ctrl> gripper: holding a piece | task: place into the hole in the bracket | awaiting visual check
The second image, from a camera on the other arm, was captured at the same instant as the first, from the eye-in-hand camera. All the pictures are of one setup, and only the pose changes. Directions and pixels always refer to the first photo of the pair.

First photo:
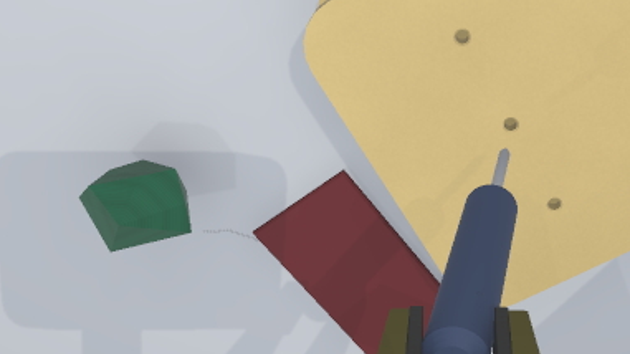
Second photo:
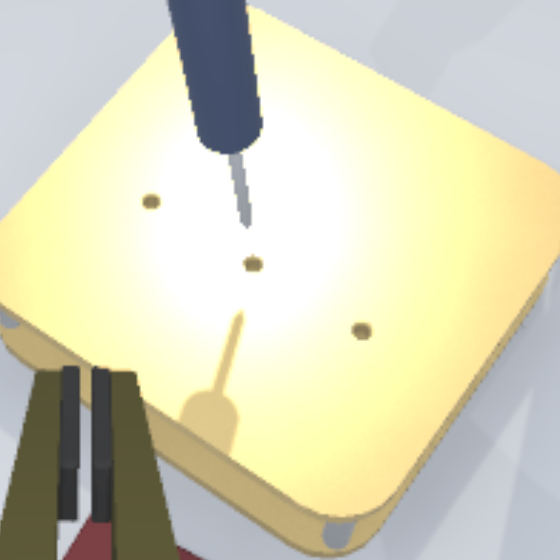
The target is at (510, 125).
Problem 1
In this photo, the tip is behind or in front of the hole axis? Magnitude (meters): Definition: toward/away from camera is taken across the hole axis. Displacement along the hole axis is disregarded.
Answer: 0.0002 m in front

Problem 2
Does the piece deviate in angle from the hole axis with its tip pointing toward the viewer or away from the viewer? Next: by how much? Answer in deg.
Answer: 3° away
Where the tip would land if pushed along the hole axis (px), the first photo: (503, 125)
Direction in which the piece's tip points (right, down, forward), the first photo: [0.11, -0.48, 0.87]

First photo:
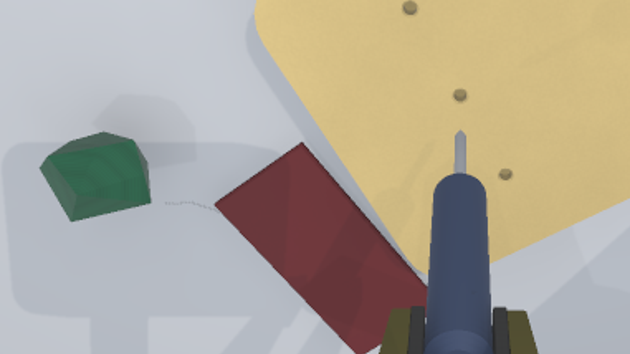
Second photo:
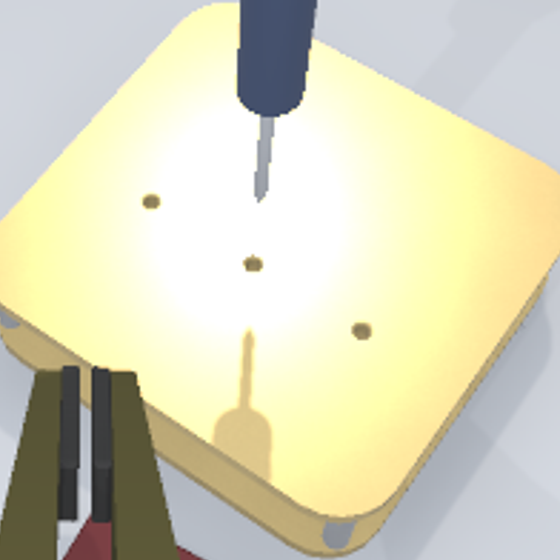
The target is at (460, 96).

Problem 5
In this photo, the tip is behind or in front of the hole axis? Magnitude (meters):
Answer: 0.0000 m

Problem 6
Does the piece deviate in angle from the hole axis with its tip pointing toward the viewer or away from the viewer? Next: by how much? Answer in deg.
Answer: 1° toward
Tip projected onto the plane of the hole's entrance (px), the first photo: (460, 96)
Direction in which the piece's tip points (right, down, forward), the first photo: [-0.02, -0.53, 0.85]

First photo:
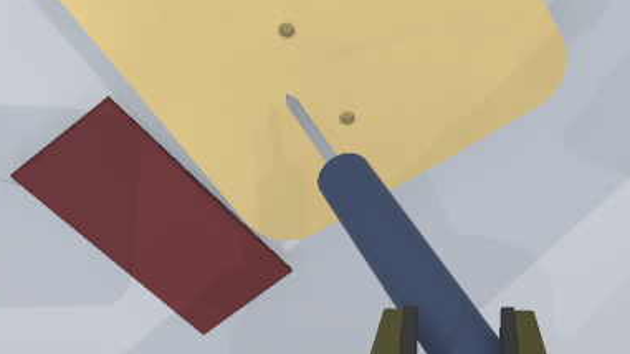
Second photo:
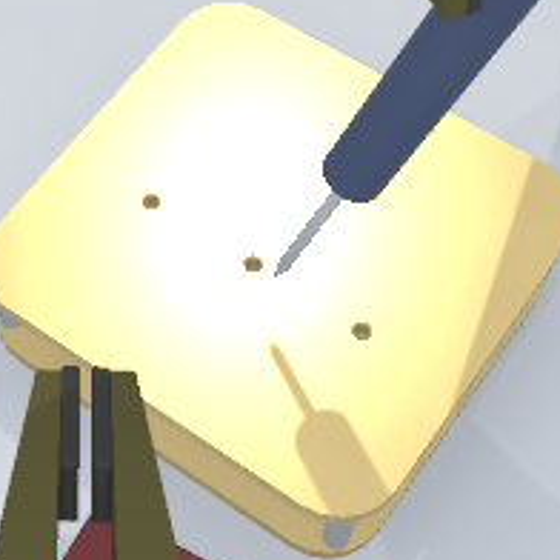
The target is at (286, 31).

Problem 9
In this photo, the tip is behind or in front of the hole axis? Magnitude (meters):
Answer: 0.0092 m behind

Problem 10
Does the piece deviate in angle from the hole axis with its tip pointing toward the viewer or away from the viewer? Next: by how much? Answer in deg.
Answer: 6° toward
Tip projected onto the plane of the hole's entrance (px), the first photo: (285, 73)
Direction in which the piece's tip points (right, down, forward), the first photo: [-0.46, -0.60, 0.66]

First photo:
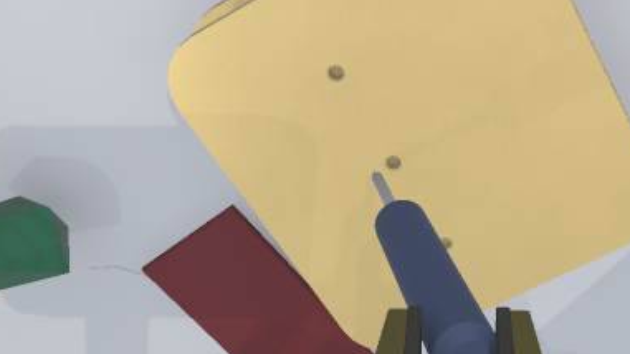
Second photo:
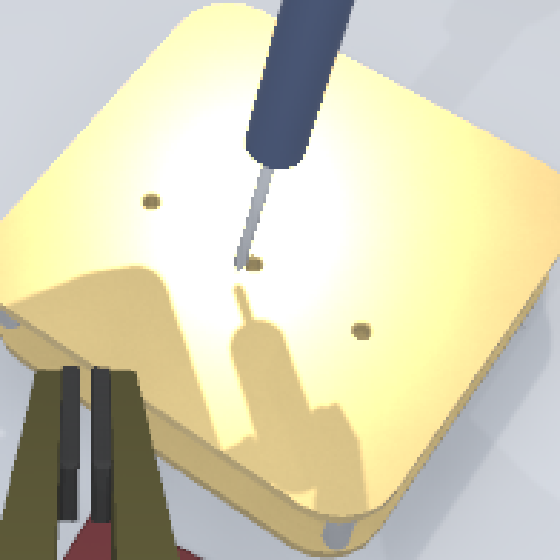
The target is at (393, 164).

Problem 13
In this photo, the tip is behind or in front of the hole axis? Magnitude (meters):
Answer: 0.0019 m behind

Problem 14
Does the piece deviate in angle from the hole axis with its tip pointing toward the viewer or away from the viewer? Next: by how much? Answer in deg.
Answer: 8° away
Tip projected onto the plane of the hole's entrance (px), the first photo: (375, 169)
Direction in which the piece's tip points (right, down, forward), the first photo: [-0.26, -0.42, 0.87]
